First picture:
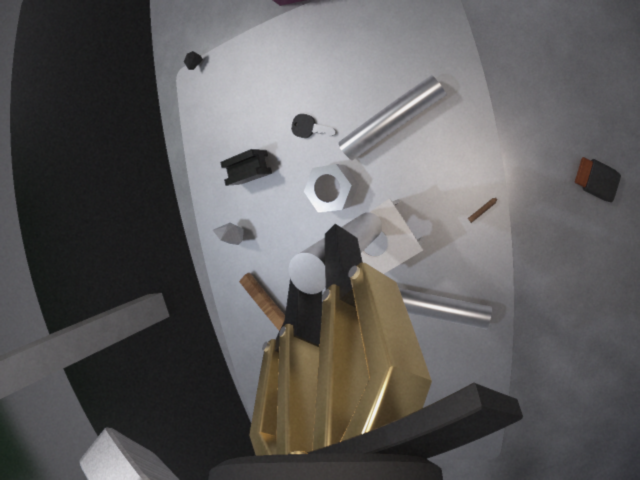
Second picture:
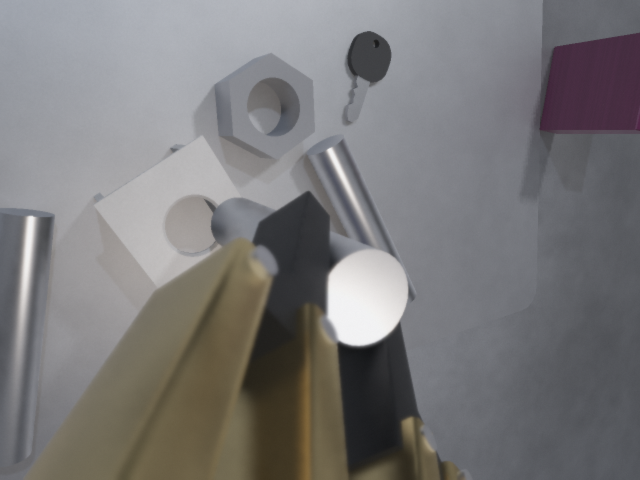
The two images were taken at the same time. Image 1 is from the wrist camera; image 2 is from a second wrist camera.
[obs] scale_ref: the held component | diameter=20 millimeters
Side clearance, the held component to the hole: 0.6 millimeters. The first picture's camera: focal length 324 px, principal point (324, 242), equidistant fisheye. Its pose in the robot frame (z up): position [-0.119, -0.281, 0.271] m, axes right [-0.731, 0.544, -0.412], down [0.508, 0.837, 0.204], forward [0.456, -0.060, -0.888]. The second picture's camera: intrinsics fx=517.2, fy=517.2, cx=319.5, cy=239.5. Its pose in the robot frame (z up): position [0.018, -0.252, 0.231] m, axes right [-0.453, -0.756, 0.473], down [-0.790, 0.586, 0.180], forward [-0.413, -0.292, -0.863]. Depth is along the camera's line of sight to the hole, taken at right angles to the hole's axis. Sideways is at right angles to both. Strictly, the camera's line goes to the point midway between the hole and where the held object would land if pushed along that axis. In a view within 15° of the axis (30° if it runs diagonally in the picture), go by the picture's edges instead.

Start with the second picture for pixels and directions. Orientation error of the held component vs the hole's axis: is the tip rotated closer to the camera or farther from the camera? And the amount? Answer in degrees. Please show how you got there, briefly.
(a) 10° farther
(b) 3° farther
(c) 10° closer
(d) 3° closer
Tip at (237, 224)
50 mm back along its center line: (285, 251)
If it were straight, that would be at (296, 251)
The difference has a component of 9.4 px closer to the camera
At about 3.11 px/mm, that's 9.4 / 3.11 = 3.0 mm
Its tail end leans asin(3.0 / 50) = 3° that way, so its tip points farther from the camera
Answer: b

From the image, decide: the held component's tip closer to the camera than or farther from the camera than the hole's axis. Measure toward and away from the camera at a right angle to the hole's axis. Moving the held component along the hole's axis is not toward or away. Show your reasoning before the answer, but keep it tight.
The second picture: tip at (237, 224), hole at (194, 225)
The first picture: tip at (368, 226), hole at (373, 243)
Let g be the gap along the axis, d the offset away from the second picture's camera, and s the offset downward in the second picture
s ≈ -7.8 mm
In the second picture it looks 12.8 mm out along the axis: 0.3 g + 0.95 d + 0.06 s = 12.8
In the first picture it looks -4.6 mm out along the axis: 0.34 g - 0.86 d - 0.38 s = -4.6
Solving: g = 7.3 mm, d = 11.7 mm
Answer: farther

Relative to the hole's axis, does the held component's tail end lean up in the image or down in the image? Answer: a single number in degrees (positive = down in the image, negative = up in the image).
2
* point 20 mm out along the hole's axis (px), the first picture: (365, 249)
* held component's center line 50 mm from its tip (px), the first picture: (344, 245)
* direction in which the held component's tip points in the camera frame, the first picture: [0.41, -0.27, 0.87]
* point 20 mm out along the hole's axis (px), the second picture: (210, 235)
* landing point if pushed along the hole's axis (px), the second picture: (231, 221)
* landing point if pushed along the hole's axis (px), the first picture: (371, 224)
